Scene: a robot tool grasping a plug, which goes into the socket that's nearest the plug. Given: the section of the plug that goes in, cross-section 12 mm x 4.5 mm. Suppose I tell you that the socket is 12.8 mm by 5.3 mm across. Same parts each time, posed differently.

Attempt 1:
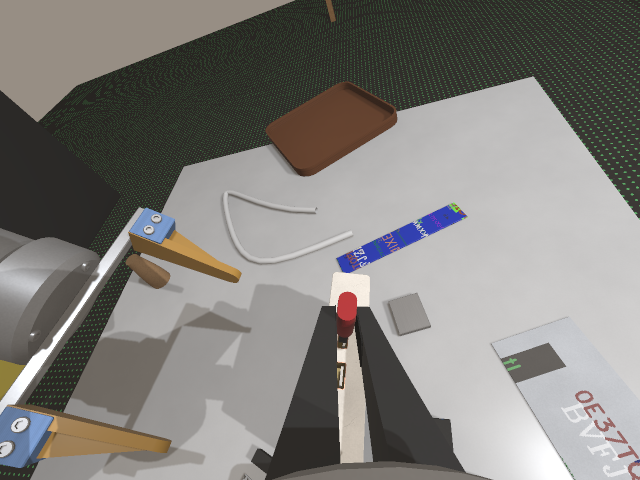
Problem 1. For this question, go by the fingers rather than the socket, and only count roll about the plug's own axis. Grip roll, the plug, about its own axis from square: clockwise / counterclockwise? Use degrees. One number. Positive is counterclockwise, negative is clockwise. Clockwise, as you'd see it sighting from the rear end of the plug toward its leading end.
-5

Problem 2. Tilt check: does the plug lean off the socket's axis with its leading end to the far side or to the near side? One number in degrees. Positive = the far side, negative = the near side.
0

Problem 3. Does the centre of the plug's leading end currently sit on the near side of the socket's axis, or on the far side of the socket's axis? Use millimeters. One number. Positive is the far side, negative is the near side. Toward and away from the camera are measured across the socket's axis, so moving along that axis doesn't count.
-0.2
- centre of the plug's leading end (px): (343, 331)
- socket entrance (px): (343, 336)
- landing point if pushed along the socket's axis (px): (343, 337)

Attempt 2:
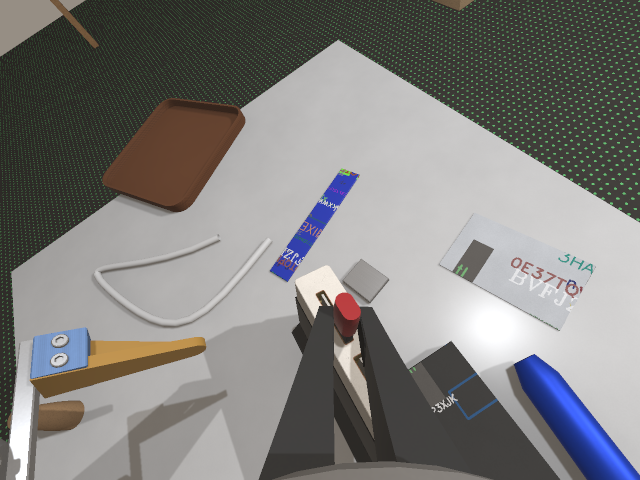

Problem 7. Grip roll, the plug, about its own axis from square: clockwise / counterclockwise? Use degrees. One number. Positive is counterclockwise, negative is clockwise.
30

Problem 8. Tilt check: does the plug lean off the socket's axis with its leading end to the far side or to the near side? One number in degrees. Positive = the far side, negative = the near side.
0

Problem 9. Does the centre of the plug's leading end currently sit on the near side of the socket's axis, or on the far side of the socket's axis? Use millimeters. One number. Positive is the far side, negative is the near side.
0.1
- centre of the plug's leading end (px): (343, 331)
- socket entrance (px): (343, 331)
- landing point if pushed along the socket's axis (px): (343, 331)

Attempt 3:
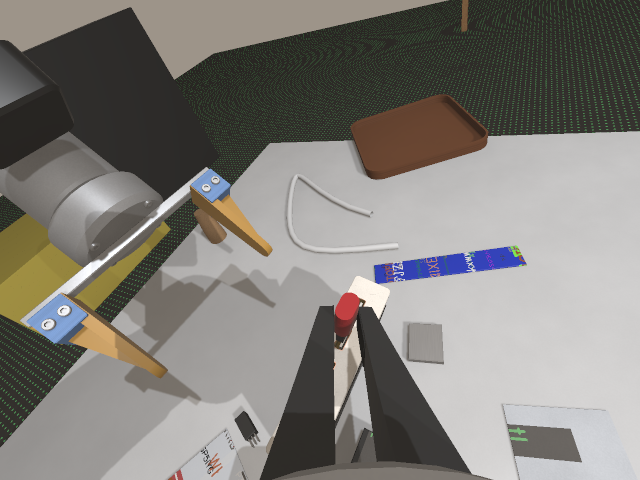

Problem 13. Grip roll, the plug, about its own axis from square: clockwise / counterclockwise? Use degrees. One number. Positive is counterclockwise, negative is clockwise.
-26

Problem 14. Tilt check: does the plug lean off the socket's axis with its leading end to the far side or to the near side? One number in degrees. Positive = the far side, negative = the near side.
0

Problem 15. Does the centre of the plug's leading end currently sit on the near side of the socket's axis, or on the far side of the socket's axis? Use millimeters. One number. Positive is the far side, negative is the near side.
0.0
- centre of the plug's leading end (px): (343, 331)
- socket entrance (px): (342, 338)
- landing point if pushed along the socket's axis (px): (342, 338)

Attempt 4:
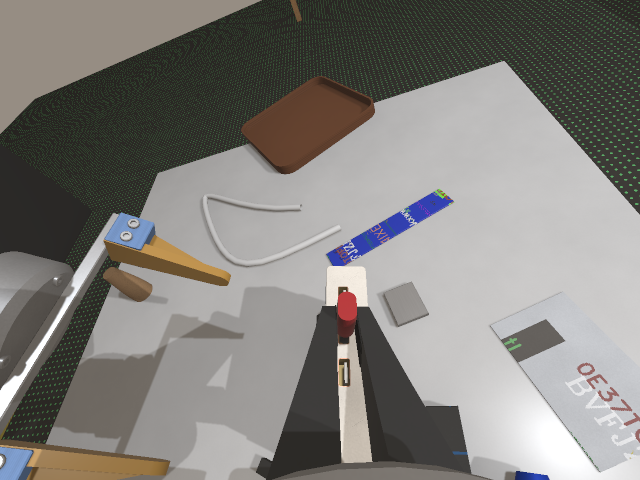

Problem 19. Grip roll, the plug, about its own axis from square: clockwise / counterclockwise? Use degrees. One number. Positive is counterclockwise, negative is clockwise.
0

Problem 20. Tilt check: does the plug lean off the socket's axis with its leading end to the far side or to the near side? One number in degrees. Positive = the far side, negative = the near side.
0

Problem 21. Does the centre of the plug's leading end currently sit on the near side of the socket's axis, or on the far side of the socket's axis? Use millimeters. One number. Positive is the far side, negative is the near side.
0.0
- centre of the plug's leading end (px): (343, 331)
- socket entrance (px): (343, 331)
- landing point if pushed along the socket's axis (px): (343, 331)

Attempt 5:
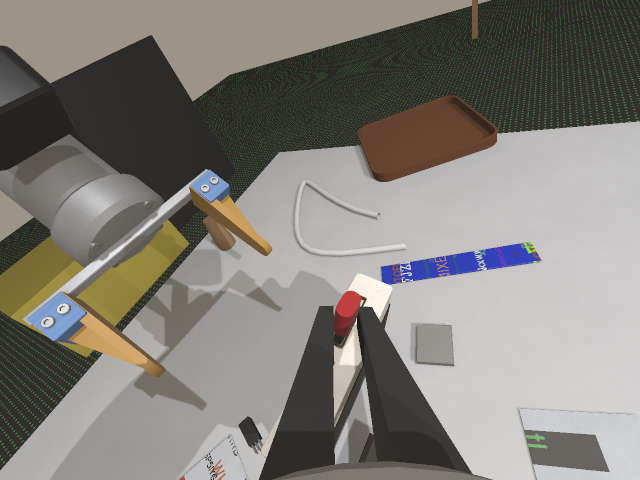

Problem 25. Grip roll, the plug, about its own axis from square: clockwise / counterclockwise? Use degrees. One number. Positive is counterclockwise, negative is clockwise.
-29

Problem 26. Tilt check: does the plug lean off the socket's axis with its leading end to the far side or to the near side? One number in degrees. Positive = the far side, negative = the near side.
-1

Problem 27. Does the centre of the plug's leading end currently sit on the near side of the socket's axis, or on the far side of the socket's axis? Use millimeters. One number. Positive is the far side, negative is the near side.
0.0
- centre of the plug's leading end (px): (342, 333)
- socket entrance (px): (342, 336)
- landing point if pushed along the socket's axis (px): (342, 336)

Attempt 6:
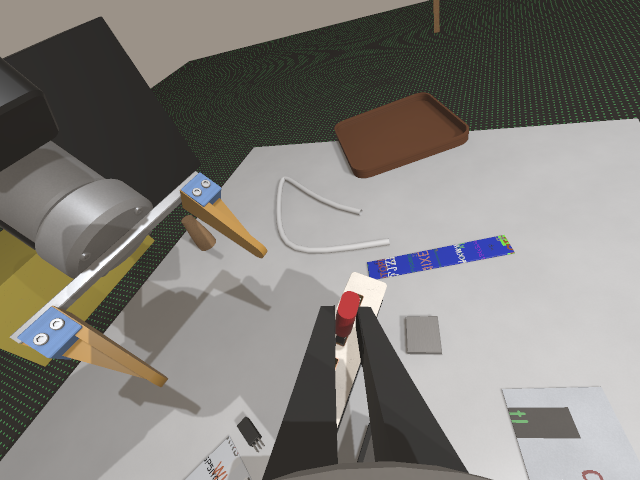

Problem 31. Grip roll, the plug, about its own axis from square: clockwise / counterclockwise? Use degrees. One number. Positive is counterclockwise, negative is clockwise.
-17

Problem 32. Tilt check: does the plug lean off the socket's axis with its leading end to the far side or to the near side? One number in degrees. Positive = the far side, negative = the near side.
-2

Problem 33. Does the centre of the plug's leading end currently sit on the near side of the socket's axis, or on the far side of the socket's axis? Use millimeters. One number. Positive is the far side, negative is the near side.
-2.9
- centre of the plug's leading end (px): (342, 332)
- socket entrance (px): (343, 334)
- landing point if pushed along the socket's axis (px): (341, 338)

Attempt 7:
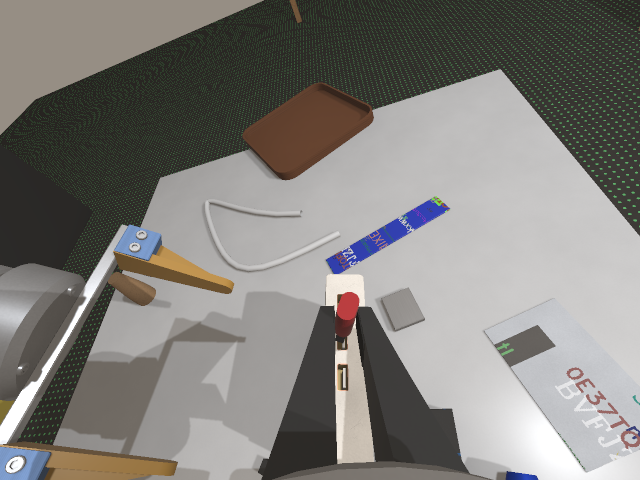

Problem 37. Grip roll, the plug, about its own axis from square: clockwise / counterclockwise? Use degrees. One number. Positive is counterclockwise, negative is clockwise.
-19

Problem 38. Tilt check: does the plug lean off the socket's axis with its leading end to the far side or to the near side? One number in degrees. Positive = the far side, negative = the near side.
0

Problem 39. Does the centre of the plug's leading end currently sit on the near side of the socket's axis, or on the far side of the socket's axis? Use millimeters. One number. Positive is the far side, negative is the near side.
0.3
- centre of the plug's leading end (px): (342, 331)
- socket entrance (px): (342, 338)
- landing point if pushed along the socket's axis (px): (342, 337)
